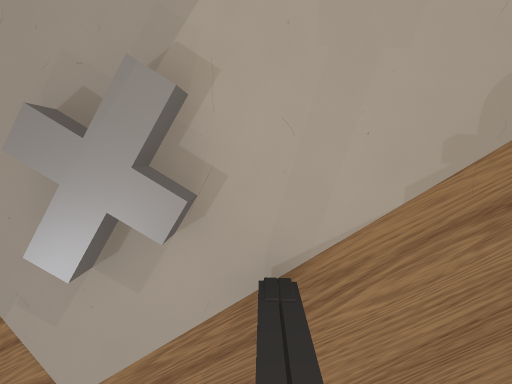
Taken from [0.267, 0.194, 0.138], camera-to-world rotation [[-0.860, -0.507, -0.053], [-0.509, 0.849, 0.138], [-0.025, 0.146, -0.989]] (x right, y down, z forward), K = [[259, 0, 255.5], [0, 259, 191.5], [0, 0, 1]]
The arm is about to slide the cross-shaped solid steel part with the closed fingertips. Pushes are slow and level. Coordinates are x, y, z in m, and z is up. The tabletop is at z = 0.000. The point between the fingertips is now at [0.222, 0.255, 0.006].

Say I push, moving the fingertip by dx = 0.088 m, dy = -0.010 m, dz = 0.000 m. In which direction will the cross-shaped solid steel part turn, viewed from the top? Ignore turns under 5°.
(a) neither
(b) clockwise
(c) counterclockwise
a

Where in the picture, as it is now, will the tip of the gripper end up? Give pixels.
[141, 195]
